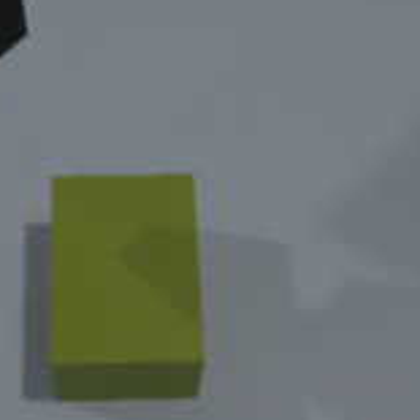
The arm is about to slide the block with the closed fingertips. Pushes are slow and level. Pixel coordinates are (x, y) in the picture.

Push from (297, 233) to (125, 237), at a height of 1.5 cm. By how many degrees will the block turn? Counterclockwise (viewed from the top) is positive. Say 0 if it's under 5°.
41
